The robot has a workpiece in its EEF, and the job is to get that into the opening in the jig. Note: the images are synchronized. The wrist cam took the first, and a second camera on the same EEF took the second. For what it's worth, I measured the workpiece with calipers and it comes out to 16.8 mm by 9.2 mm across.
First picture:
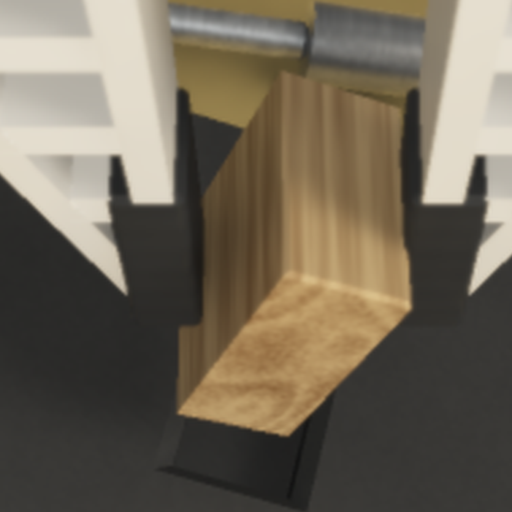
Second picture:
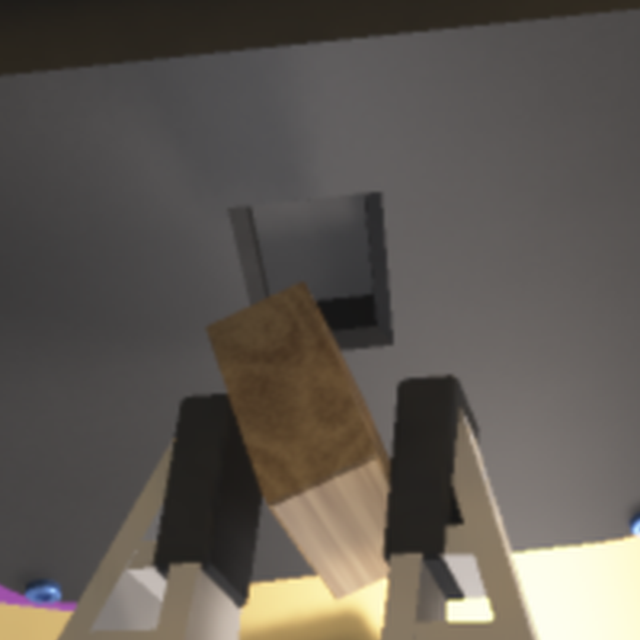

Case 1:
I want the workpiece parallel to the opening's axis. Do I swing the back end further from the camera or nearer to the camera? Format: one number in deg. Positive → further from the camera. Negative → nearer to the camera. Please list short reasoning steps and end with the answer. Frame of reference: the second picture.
If it were straight, the workpiece would be seen about 52° from end-on
It's seen about 47° from end-on
Its back end leans 52 - 47 = 5° nearer to the camera, so its leading end points further from the camera
Answer: 5
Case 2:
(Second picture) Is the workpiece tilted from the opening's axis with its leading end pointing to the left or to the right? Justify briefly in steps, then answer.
Leading end at (288, 361)
20 mm back along its center line: (354, 532)
If it were straight, that would be at (303, 554)
The difference has a component of 53.1 px to the right
At about 12.22 px/mm, that's 53.1 / 12.22 = 4.3 mm
Its back end leans asin(4.3 / 20) = 12° that way, so its leading end points to the left
Answer: left
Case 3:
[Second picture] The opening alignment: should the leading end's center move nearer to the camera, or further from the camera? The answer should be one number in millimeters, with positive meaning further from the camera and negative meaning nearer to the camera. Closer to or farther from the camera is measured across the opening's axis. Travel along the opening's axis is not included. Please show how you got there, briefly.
The second picture: leading end at (288, 361), opening at (317, 282)
The first picture: leading end at (233, 333), opening at (258, 384)
Let g be the gap along the axis, d the offset away from the second picture's camera, and s the offset to the right in the second picture
s ≈ -3.3 mm
In the second picture it looks 6.7 mm out along the axis: 0.75 g + 0.66 d + 0.01 s = 6.7
In the first picture it looks 3.1 mm out along the axis: 0.49 g - 0.87 d + 0.01 s = 3.1
Solving: g = 8.1 mm, d = 1.0 mm
Answer: -1.0
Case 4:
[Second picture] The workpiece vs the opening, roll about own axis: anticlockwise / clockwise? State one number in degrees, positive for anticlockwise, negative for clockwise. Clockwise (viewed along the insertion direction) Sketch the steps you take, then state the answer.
Across its leading end, its midline runs from (241, 383) to (334, 339)
Matched to the opening, that would run from (238, 375) to (337, 347)
So it's rolled about 13° anticlockwise
Answer: 13
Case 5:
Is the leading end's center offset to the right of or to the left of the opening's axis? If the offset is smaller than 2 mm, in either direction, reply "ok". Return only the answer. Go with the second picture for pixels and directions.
left
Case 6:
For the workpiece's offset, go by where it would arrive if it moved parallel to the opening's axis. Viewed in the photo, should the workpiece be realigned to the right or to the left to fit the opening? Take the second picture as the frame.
Right
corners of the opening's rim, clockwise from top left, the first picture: (225, 282), (337, 315), (293, 492), (174, 458)
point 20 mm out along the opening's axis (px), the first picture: (304, 255)
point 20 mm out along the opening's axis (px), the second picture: (334, 462)
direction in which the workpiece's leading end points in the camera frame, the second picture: [-0.33, -0.79, 0.52]
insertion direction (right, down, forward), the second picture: [-0.11, -0.88, 0.46]
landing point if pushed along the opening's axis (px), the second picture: (282, 291)
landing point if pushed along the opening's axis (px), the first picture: (218, 381)
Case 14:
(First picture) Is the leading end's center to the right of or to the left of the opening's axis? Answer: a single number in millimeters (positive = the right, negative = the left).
-3.3
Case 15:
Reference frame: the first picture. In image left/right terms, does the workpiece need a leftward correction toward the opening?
No
